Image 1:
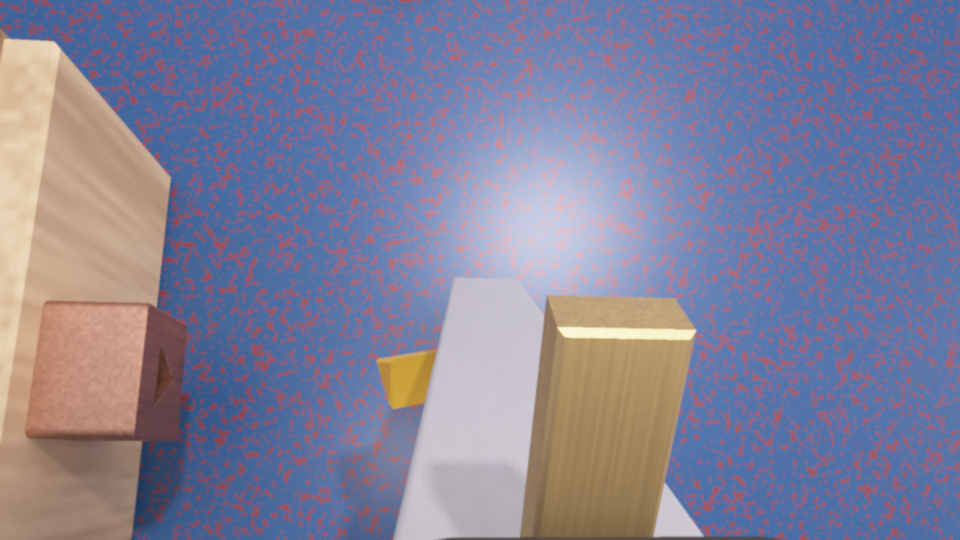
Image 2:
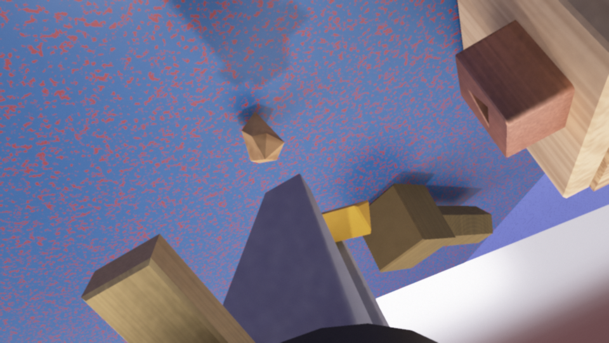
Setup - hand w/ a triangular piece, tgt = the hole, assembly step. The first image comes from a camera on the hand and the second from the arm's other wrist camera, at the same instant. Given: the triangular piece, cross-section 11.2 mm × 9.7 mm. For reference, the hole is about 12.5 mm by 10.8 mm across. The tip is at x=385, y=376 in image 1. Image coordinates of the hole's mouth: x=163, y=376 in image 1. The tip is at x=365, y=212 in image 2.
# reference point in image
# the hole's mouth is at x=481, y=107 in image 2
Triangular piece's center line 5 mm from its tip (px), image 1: x=409, y=371
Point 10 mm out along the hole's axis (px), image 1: x=214, y=376
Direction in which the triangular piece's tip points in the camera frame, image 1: [-0.90, 0.10, -0.43]
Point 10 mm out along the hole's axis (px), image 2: x=450, y=124
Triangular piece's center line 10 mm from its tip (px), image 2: x=337, y=220
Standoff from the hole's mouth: 45 mm
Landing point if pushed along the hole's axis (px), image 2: x=503, y=138
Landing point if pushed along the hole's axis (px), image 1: x=143, y=372
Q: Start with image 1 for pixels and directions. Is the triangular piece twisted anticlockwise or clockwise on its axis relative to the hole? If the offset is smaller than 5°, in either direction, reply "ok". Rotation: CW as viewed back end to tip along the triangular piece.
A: Anticlockwise
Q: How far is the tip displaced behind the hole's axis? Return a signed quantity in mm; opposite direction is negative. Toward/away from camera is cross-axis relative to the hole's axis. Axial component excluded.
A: -12
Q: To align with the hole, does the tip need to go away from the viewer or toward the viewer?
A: Away
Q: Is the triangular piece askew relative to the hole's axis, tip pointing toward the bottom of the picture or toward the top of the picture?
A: Down
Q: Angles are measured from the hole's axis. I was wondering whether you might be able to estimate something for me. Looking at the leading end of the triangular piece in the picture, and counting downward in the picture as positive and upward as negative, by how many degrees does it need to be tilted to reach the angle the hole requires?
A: -10.2°
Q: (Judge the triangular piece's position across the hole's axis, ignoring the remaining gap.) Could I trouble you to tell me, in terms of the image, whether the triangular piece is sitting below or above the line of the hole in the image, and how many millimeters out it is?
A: Above, 1 mm
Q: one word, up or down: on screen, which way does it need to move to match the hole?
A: down
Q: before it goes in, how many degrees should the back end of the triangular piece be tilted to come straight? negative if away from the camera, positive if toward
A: +19.4°
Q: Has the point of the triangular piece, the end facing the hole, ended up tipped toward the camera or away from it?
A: Toward the camera
